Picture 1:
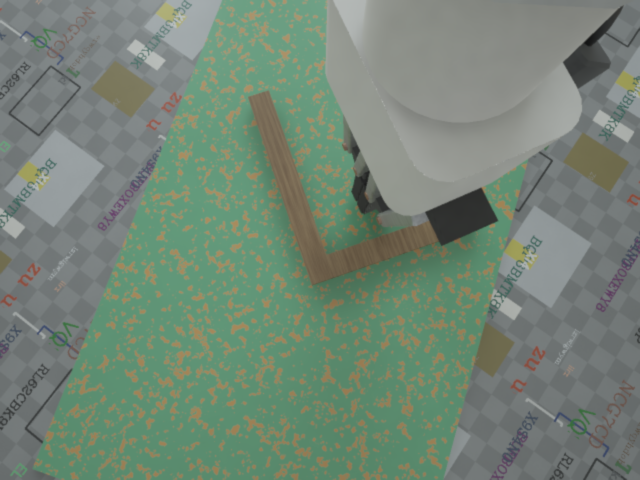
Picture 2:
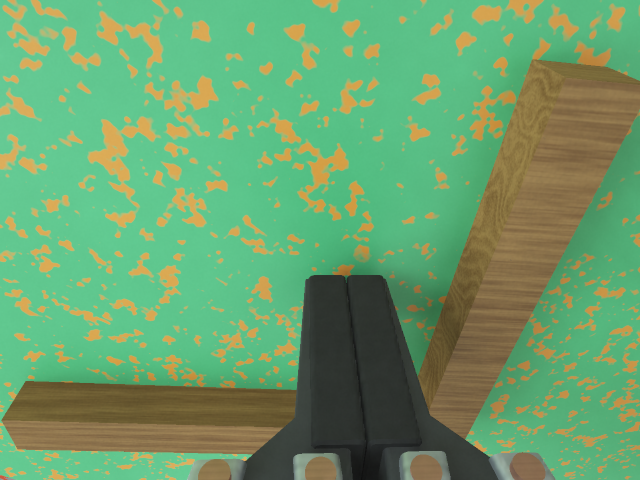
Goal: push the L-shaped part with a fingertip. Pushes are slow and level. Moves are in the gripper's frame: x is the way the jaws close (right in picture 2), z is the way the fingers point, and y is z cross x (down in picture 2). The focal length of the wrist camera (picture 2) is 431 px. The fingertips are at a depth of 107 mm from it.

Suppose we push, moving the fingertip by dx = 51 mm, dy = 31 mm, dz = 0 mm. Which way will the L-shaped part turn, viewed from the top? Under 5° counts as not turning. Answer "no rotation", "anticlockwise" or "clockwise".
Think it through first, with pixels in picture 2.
The push goes from [343, 309] to [509, 383].
In picture 2, it goes mostly right.
The center of mass is at [340, 371].
The push's line passes above the center of mass.
Pushing right, above the center of mass, turns it clockwise.
Answer: clockwise
